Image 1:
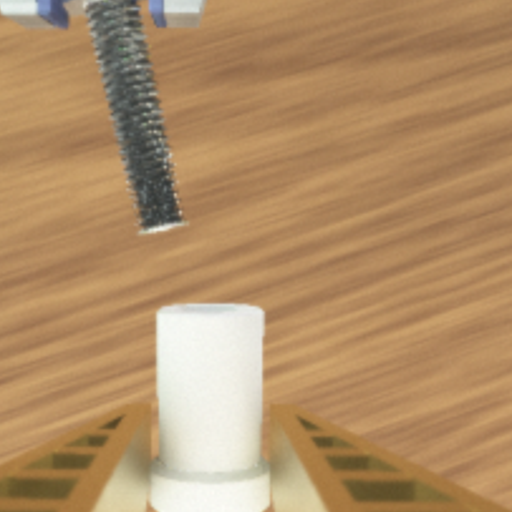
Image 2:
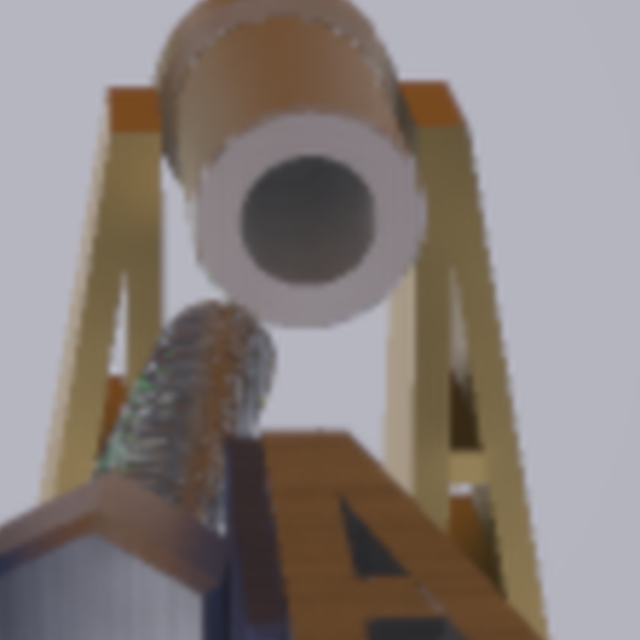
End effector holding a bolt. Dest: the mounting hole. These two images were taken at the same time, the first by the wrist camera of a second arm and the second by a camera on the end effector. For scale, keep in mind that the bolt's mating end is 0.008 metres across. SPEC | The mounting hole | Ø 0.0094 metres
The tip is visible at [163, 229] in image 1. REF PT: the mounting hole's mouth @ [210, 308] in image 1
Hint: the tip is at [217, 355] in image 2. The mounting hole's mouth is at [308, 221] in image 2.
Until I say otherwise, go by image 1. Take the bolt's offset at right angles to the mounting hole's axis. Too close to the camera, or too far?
Too close.
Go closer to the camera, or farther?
Farther.
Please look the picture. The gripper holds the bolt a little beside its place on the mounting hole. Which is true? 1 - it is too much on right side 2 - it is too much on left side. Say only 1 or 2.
2
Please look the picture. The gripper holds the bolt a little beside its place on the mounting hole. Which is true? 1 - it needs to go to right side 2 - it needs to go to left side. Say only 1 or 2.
1
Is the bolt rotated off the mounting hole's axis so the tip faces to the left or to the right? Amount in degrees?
12.6° right
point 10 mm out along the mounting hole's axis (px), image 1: [210, 242]
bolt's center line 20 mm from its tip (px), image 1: [130, 89]
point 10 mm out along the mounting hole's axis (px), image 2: [322, 273]
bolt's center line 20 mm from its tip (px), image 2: [160, 491]
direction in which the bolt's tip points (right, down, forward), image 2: [0.21, -0.36, 0.91]
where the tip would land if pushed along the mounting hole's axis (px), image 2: [207, 287]
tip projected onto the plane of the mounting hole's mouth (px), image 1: [163, 312]
